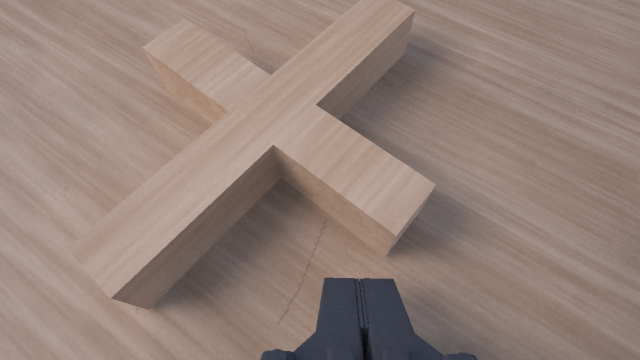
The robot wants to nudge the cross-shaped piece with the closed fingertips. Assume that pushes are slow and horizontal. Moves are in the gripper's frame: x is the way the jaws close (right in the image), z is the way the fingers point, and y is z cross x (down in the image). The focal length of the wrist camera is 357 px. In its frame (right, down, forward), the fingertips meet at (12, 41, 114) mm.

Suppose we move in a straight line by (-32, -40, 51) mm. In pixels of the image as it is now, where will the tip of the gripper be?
(272, 136)

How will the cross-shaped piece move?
It slides along with almost no turn.
